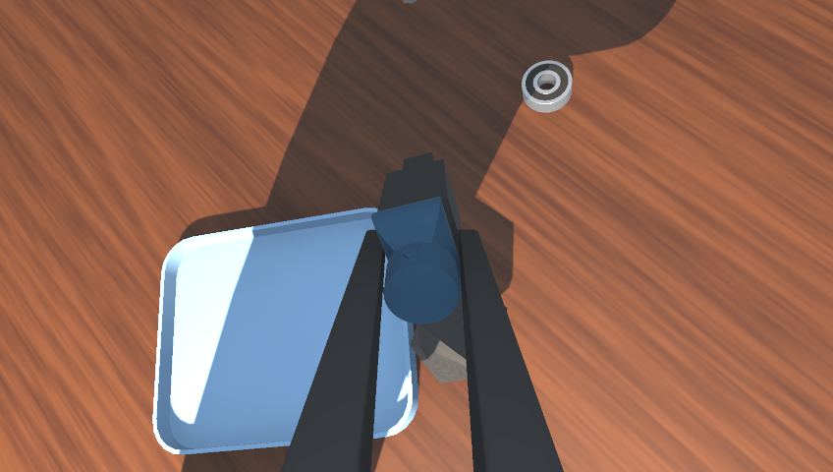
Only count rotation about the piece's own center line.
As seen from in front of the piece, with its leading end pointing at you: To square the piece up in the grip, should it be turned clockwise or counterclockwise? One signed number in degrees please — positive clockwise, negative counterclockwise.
-16
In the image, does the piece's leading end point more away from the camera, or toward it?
Away
